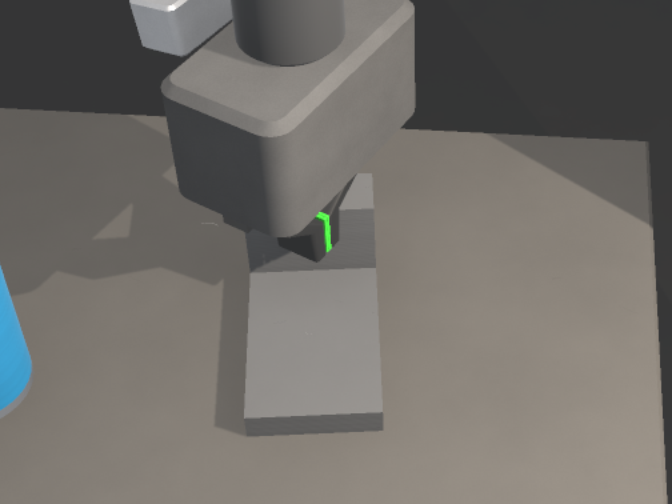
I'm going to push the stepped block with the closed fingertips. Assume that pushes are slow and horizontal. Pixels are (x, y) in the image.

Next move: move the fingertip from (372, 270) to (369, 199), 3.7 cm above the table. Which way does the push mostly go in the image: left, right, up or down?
up

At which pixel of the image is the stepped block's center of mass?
(312, 287)

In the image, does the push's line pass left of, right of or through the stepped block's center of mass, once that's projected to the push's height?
Right of it

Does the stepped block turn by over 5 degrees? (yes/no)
yes
